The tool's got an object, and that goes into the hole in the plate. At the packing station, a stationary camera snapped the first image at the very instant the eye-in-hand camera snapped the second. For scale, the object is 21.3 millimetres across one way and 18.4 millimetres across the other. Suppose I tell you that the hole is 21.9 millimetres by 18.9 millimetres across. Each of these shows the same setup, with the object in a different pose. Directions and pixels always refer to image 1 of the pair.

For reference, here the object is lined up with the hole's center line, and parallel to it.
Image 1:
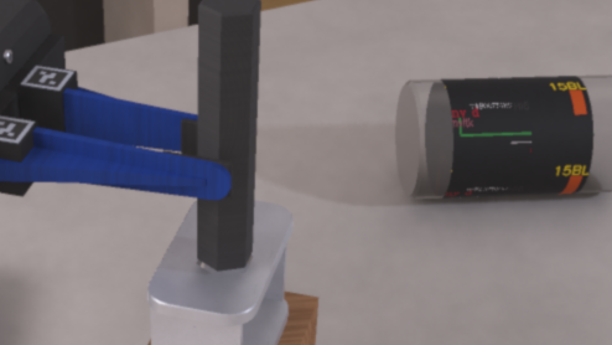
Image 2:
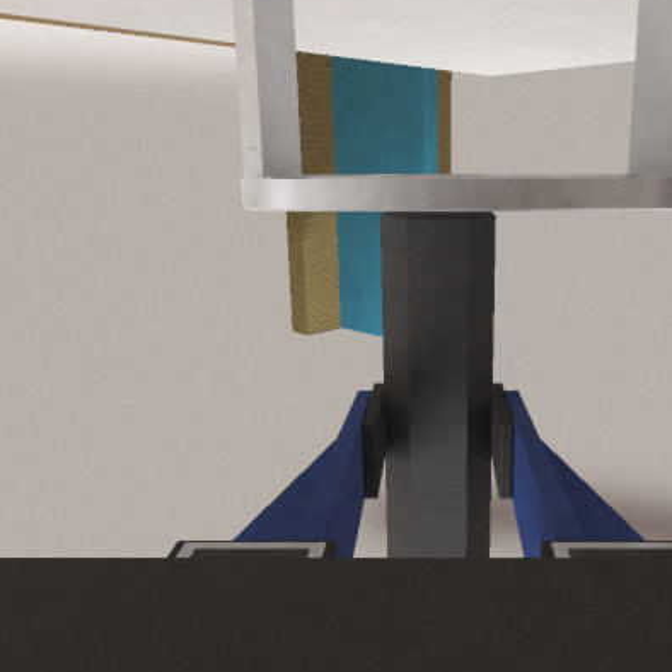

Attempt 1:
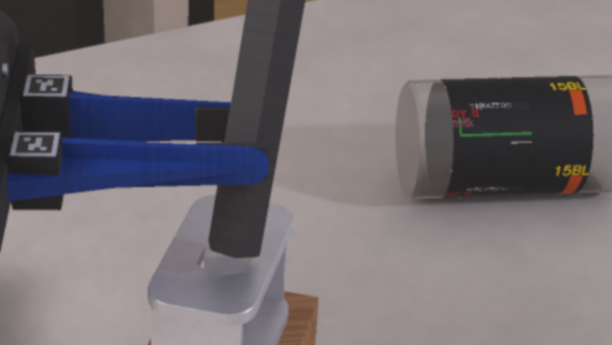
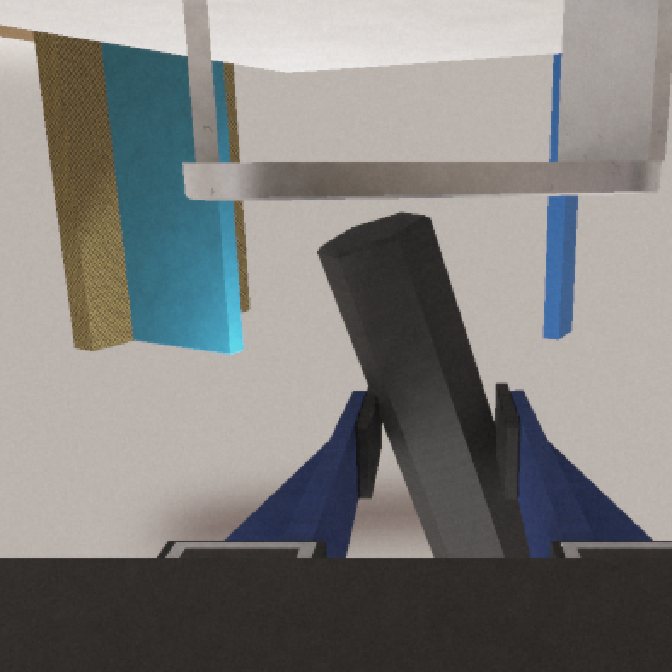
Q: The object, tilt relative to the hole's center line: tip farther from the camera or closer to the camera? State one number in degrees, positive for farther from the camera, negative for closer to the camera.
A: -17
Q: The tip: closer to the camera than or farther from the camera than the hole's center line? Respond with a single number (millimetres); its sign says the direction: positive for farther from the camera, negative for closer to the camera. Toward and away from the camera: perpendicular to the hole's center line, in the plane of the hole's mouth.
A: -3.2
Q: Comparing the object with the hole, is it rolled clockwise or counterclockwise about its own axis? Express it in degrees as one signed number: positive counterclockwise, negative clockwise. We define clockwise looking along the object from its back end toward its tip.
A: 18
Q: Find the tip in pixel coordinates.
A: (233, 249)
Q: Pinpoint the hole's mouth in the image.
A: (224, 259)
